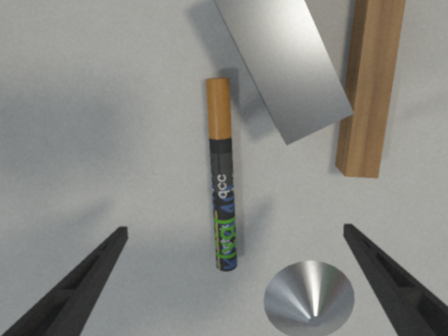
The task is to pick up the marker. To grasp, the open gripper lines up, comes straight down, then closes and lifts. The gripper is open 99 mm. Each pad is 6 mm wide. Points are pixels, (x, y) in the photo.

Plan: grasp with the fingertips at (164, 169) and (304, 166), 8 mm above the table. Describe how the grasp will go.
It's held firmly, and lifts cleanly.
